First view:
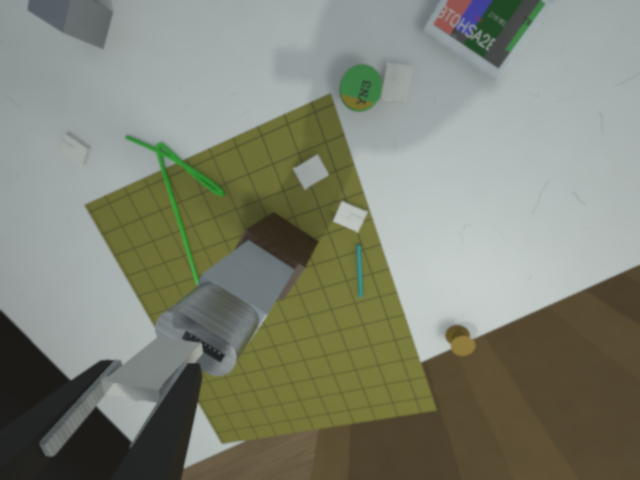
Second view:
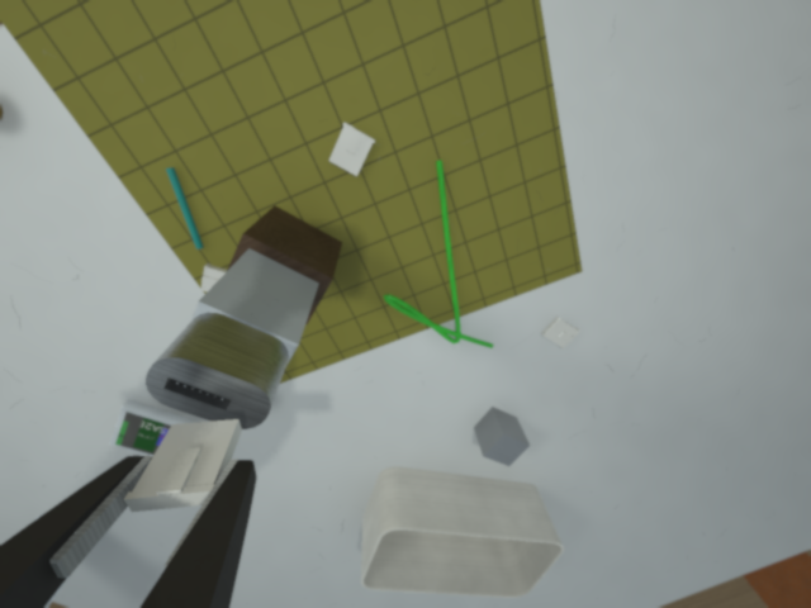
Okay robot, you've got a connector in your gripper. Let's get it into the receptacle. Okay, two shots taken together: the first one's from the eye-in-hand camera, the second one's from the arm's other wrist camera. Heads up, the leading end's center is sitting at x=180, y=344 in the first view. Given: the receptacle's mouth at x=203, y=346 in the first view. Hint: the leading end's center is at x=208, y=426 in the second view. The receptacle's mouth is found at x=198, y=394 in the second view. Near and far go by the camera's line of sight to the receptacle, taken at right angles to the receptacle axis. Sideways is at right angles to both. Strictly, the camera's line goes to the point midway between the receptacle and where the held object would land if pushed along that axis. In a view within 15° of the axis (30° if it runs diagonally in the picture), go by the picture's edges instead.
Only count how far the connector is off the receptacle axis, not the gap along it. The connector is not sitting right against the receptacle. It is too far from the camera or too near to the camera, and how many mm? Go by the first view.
Too near to the camera, by 1.8 mm.
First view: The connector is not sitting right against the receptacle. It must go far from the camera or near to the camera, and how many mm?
Far from the camera, by 1.8 mm.
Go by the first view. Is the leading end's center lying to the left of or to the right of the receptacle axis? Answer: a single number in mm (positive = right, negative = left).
-8.0
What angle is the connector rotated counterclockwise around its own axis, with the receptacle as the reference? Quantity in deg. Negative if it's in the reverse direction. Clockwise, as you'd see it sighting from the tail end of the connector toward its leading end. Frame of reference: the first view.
32
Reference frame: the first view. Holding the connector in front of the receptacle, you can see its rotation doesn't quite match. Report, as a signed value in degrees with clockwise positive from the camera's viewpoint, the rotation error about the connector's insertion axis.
-32 degrees
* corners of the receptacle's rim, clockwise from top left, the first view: x=185, y=330, x=225, y=355, x=220, y=362, x=181, y=338
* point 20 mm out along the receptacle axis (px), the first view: x=175, y=379
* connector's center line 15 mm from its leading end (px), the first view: x=154, y=369
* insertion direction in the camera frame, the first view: [0.15, -0.29, 0.95]
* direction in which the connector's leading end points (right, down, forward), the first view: [0.18, -0.27, 0.95]
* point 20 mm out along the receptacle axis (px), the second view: x=168, y=441
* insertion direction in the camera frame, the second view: [-0.08, -0.47, 0.88]
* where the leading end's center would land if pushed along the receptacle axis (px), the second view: x=217, y=408
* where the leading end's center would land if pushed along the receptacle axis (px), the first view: x=191, y=333
